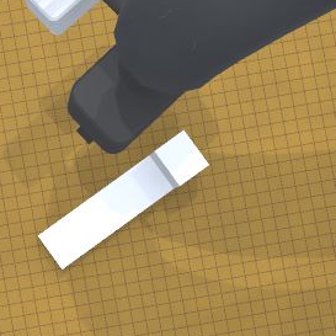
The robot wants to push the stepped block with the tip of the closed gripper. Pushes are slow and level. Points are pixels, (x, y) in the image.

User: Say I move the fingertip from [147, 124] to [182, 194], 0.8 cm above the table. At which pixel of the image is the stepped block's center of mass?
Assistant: [134, 191]

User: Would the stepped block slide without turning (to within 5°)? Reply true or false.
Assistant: false
